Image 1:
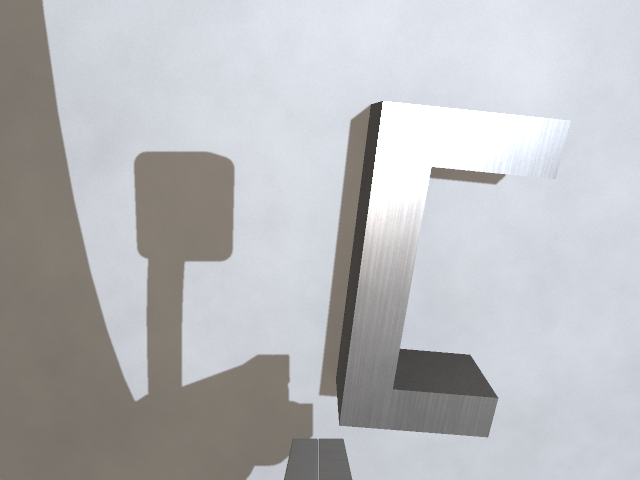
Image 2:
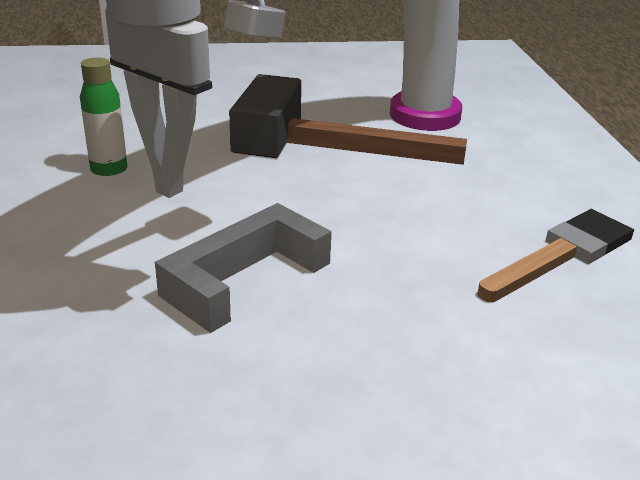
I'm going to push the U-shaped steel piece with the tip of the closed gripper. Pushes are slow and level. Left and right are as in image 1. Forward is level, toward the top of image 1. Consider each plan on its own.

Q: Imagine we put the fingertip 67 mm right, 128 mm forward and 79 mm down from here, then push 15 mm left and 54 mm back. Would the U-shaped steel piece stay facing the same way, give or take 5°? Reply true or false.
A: true

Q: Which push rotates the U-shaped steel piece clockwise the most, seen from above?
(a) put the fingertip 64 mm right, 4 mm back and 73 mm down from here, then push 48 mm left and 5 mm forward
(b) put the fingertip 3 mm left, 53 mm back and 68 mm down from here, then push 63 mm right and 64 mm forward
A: (a)

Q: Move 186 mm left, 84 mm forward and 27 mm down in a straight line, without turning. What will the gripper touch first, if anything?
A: The bottle

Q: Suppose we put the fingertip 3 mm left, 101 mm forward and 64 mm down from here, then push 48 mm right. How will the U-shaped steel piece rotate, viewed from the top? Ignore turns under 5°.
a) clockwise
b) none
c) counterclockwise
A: a

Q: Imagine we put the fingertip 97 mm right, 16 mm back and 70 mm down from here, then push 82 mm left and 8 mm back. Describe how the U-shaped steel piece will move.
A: It slides, and turns clockwise by about 40° (seen from above).

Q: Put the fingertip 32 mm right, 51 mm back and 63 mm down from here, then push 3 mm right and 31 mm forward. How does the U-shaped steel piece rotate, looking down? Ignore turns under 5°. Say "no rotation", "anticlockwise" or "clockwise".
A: no rotation

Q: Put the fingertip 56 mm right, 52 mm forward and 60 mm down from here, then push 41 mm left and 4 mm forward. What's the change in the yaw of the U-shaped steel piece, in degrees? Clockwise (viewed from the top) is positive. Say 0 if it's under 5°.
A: -18

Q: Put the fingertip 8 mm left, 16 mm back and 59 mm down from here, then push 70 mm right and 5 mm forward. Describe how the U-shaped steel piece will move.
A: It slides, and turns counterclockwise by about 35° (seen from above).
